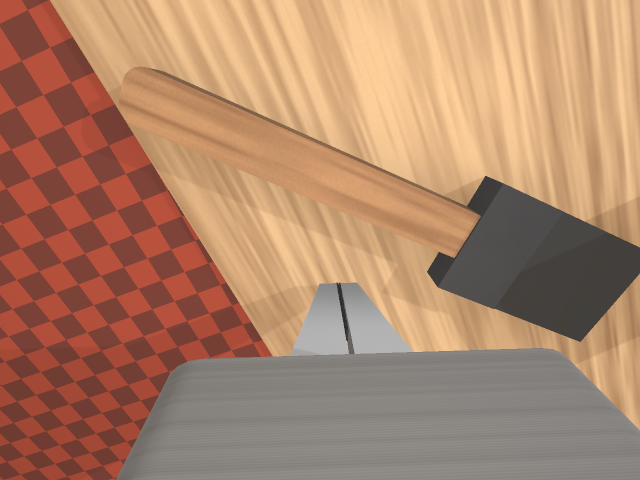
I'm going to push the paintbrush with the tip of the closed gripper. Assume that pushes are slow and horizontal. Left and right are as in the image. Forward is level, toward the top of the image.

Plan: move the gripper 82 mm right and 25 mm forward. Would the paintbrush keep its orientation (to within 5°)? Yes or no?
No
